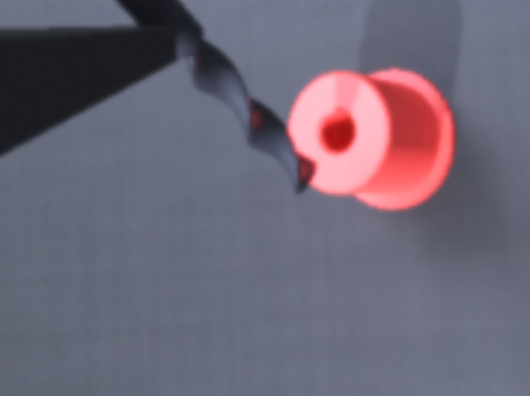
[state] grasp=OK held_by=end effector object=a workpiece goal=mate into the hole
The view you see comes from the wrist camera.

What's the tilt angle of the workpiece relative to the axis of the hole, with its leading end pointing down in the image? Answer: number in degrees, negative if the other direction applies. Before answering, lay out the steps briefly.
Leading end at [305, 178]
30 mm back along its center line: [198, 57]
If it were straight, that would be at [164, 170]
The difference has a component of 115.6 px up in the image
At about 8.26 px/mm, that's 115.6 / 8.26 = 14.0 mm
Its rear end leans asin(14.0 / 30) = 28° that way, so its leading end points down in the image
=> 28

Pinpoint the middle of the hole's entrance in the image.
[336, 131]

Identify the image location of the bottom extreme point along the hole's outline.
[334, 152]

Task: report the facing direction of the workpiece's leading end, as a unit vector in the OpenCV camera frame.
[0.42, 0.62, 0.66]

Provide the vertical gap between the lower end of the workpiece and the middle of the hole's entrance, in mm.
7.0 mm

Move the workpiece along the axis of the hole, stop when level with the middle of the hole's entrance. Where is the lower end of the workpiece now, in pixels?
[332, 180]
